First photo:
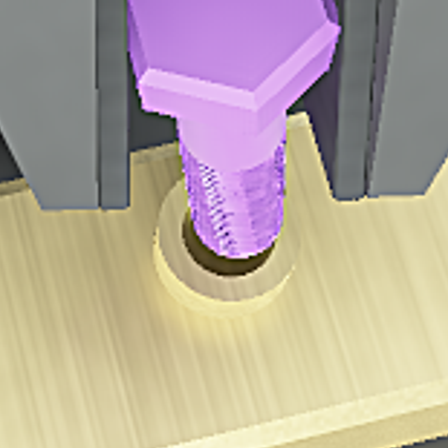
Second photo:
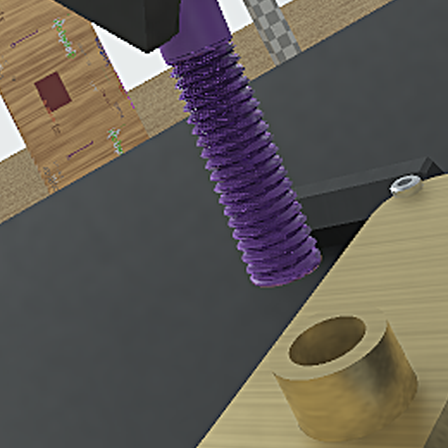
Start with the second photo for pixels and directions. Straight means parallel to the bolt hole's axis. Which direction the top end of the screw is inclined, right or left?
It is inclined to the right.

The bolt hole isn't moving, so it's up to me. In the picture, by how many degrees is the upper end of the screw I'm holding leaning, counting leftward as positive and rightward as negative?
-5.0°

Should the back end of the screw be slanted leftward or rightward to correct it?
It should be slanted leftward.

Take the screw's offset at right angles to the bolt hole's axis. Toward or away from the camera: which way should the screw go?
Toward the camera

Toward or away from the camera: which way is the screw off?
Away from the camera

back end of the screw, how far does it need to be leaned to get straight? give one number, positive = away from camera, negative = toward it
-3.9°

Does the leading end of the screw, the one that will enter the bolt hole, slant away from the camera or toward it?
toward

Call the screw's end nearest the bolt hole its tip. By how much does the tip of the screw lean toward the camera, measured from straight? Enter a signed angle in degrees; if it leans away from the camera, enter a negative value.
3.9°
